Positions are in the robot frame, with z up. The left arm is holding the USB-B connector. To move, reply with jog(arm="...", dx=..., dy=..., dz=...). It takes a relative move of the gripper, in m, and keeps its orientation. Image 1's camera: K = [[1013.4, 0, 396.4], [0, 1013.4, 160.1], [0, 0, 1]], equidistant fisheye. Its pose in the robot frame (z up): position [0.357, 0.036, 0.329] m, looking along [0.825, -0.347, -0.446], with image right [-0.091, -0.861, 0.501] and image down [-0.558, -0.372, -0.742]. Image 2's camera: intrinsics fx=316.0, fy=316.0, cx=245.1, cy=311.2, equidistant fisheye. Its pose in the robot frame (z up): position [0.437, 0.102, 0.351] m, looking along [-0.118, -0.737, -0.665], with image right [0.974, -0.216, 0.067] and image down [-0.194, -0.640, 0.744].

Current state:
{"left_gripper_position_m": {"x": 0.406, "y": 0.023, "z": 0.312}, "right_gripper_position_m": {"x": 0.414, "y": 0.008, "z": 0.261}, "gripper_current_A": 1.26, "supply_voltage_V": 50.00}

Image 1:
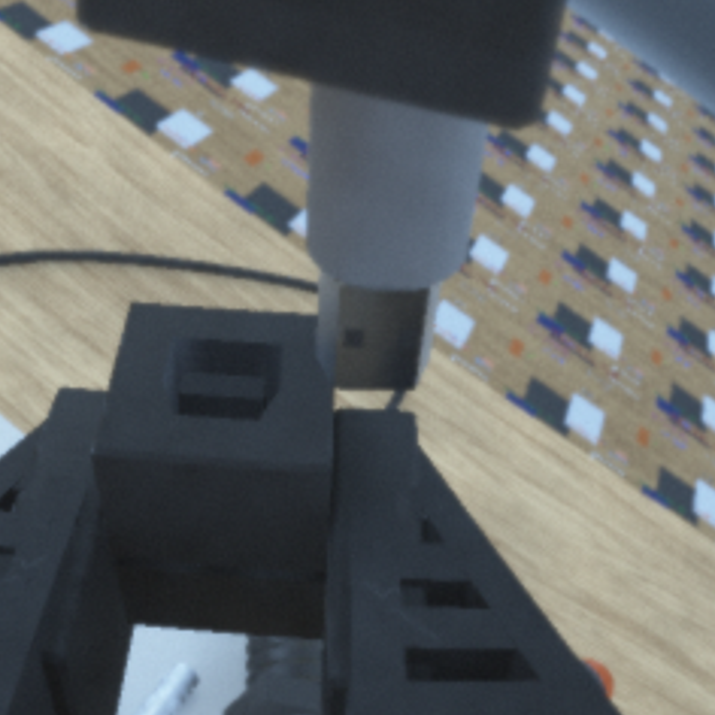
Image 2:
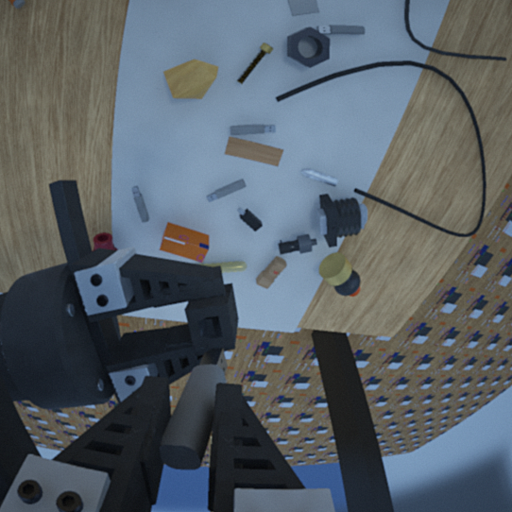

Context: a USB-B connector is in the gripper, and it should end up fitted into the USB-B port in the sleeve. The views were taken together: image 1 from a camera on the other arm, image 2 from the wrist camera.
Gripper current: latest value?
1.26 A
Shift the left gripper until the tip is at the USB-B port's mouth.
jog(arm="left", dx=0.000, dy=0.009, dz=-0.007)
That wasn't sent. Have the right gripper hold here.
jog(arm="right", dx=0.000, dy=0.000, dz=0.000)
